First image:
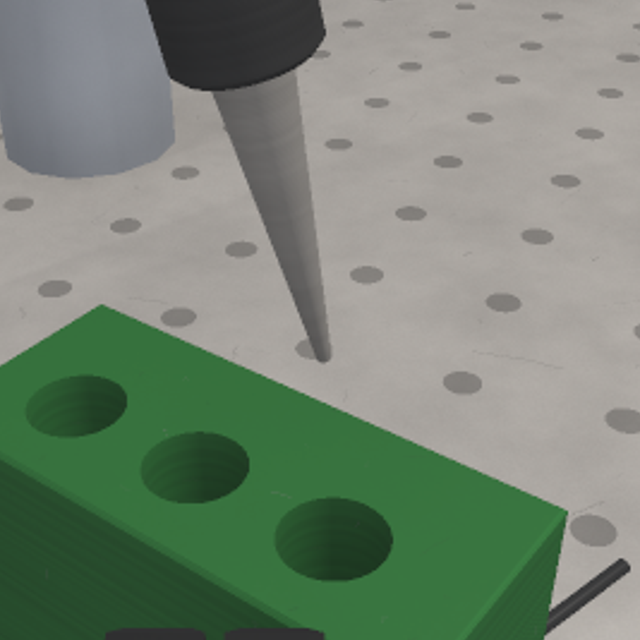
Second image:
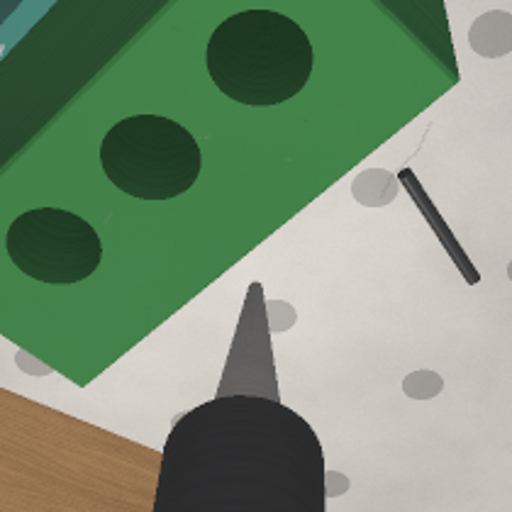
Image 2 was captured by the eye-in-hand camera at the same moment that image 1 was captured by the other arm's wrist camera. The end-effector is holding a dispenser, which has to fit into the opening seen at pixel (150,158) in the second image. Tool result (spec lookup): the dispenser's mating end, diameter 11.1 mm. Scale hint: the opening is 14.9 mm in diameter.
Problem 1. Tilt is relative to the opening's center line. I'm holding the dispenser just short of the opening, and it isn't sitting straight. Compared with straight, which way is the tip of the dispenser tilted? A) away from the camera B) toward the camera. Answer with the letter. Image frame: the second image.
A

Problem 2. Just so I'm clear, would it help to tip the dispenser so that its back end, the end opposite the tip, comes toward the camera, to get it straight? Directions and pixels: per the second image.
No

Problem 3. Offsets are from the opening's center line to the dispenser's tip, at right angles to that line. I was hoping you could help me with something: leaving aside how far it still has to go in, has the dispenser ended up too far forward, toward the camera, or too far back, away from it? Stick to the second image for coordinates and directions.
back

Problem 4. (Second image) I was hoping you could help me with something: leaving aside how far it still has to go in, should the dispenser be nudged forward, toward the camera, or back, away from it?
forward
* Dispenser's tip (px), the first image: (324, 358)
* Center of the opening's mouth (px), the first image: (195, 466)
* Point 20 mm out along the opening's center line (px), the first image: (183, 344)
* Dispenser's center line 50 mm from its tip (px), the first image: (239, 24)
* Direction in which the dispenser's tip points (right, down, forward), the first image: [0.22, 0.76, 0.61]
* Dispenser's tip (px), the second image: (255, 288)
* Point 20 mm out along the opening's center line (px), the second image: (136, 239)
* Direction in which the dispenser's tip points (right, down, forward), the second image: [0.00, -0.47, 0.88]
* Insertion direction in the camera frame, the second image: [0.00, -0.64, 0.77]
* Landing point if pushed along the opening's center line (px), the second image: (256, 267)
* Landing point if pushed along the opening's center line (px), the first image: (324, 386)

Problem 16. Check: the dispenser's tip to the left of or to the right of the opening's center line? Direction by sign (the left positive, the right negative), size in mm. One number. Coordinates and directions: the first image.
-19

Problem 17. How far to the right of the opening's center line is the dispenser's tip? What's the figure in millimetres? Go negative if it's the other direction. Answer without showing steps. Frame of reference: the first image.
19
